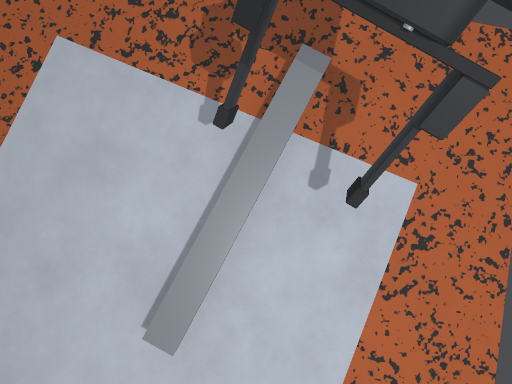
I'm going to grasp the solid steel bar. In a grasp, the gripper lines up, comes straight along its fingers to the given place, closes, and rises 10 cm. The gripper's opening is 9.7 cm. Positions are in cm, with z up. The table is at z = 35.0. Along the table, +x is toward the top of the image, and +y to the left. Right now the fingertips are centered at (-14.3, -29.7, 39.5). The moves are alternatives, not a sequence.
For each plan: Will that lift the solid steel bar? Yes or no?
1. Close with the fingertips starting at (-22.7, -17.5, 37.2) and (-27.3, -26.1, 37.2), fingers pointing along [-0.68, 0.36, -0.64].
No
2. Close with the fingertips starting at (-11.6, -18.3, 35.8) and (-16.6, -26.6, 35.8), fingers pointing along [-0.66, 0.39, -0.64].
No
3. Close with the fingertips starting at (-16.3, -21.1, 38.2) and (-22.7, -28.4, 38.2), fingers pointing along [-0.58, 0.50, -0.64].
No
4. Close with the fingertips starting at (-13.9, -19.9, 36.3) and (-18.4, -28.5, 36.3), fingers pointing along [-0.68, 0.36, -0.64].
Yes
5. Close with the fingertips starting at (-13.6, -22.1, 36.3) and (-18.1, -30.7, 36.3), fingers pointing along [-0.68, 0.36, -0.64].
Yes
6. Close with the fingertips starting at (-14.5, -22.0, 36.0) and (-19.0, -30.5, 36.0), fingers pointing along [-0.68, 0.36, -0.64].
Yes
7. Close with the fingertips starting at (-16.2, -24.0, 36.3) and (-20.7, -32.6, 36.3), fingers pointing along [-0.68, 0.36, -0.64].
Yes
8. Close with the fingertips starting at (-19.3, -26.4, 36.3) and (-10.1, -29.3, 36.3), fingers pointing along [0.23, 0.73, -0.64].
No
